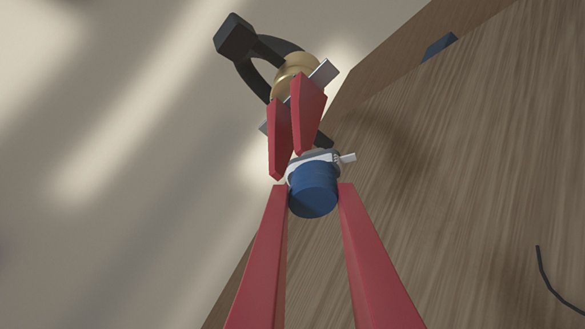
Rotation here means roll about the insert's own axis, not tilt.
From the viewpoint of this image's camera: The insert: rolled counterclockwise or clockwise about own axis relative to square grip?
counterclockwise
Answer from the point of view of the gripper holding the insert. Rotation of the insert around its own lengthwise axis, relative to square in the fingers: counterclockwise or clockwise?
counterclockwise
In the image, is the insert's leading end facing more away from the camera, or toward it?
away
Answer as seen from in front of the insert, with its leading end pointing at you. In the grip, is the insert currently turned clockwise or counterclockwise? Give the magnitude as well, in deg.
16° clockwise
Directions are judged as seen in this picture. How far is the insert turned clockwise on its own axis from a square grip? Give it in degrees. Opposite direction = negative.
-16
